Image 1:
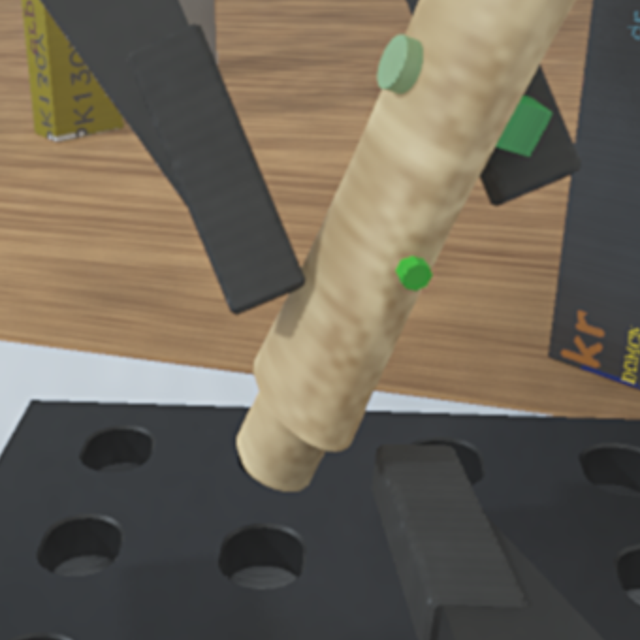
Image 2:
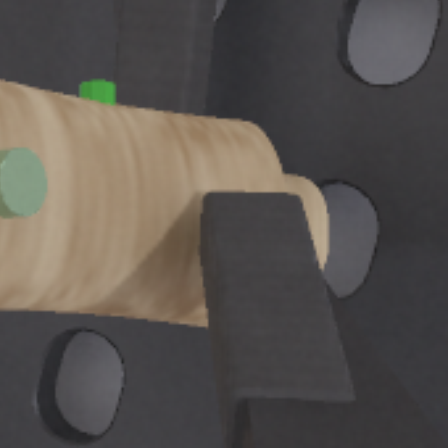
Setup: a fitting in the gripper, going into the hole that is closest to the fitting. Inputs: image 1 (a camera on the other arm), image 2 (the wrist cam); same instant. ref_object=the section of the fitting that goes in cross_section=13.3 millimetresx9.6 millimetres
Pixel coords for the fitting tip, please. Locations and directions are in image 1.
x=271, y=462
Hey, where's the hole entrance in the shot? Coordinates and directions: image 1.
x=262, y=554
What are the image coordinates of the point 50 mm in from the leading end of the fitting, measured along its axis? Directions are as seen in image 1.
x=436, y=115
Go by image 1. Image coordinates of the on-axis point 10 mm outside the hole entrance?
x=262, y=495
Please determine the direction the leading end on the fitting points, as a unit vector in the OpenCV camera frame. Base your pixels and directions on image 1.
[-0.31, 0.82, 0.49]
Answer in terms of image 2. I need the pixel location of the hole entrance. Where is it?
x=327, y=241
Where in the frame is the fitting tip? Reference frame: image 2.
x=293, y=232
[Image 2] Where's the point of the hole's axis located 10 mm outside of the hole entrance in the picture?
x=312, y=243
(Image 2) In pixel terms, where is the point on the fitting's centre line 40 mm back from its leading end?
x=65, y=202
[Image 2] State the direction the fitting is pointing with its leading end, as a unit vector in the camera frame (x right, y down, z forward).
[0.69, 0.12, 0.71]
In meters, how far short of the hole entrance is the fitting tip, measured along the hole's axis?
0.0162 m
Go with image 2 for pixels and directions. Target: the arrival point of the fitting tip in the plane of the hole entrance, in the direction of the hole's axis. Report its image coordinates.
x=319, y=230
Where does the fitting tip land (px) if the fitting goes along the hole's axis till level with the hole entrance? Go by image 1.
x=271, y=559
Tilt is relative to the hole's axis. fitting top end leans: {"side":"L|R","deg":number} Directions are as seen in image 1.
{"side":"R","deg":22.0}
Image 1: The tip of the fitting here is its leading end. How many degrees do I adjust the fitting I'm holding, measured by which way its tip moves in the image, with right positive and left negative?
22.0°
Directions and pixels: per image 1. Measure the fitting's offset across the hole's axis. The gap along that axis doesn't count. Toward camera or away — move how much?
1.2 mm away from the camera.
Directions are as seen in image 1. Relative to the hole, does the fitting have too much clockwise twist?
No.
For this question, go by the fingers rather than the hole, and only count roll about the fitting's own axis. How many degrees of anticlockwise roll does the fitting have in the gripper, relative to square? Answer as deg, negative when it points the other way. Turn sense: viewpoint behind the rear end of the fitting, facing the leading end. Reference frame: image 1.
2.1
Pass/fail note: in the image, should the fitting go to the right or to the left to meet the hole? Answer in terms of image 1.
To the left
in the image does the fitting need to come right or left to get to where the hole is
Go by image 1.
left
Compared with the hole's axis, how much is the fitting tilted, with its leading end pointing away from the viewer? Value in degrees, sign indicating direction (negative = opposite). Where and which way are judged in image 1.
0.8
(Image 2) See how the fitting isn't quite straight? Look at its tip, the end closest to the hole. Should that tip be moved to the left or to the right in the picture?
Left
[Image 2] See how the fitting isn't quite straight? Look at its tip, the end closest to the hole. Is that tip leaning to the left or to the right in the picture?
Right
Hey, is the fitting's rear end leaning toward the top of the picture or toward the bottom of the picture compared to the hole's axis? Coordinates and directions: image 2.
Up
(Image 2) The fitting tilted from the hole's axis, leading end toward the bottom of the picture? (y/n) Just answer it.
Yes
